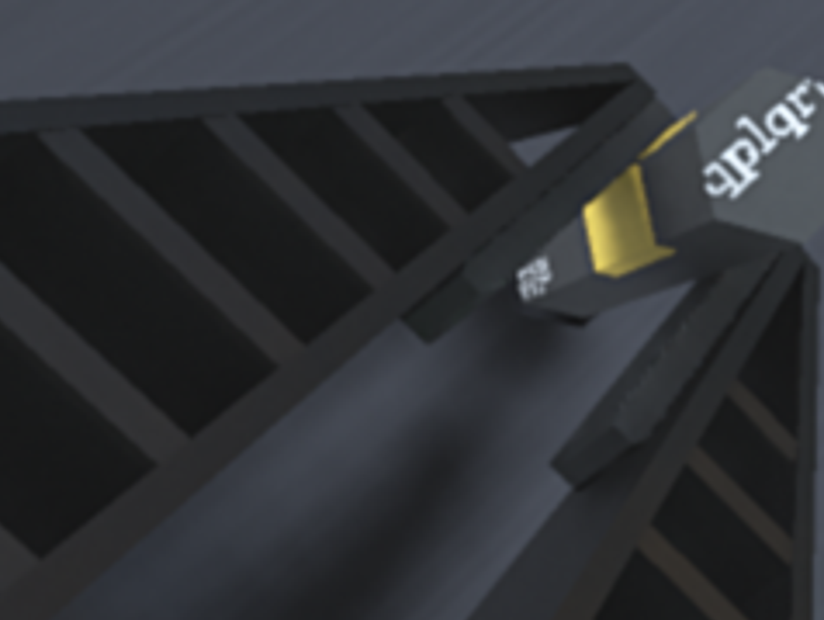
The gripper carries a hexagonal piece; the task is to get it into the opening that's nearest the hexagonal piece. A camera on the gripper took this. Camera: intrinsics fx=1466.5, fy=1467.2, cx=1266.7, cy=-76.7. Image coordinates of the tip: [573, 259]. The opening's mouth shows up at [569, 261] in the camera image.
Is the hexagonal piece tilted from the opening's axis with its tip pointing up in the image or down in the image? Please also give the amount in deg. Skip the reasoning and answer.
0 degrees

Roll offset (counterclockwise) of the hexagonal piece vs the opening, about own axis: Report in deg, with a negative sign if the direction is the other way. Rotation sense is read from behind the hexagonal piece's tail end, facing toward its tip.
0

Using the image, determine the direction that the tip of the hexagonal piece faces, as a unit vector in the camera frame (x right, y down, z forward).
[-0.57, 0.28, 0.77]

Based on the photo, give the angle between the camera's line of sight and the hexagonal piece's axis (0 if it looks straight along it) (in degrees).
12 degrees

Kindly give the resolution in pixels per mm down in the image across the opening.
11.6

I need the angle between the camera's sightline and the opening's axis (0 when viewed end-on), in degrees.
11 degrees

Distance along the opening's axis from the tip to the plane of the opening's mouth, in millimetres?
Hard to tell from nearly end-on: probably 0 to 8 mm. A side view would help.

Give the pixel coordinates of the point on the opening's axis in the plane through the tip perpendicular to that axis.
[573, 259]

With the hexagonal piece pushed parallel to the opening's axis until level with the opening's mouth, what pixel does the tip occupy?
[569, 261]

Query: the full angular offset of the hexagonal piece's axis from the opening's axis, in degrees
0 degrees
